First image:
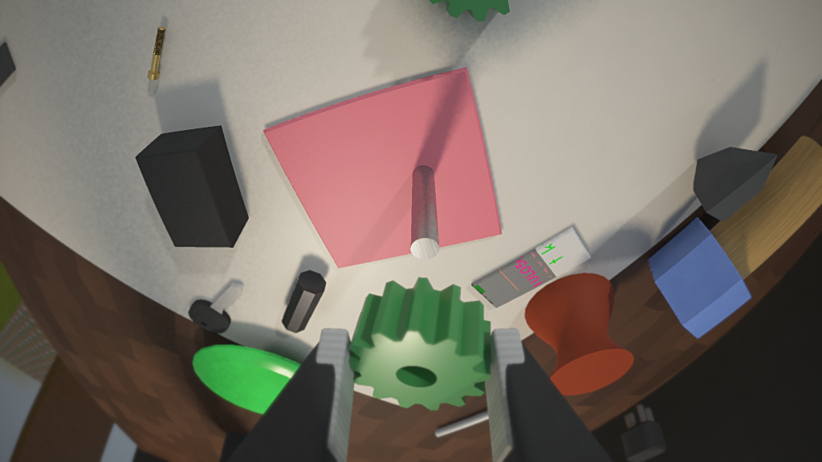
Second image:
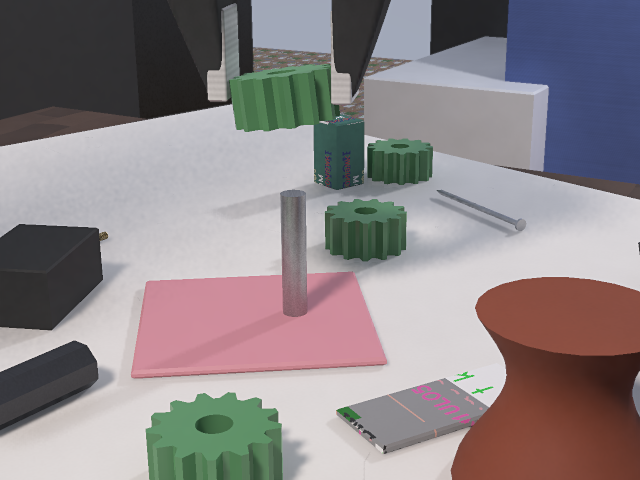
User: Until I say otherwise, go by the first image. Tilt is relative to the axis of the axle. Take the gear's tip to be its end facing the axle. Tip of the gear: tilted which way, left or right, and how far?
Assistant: 7° to the right
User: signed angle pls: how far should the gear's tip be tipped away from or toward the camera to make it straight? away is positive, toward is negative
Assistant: -4°
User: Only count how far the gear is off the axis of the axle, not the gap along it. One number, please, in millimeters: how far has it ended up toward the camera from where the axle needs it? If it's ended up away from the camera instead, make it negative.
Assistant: -3.3 mm
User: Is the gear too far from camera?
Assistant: Yes
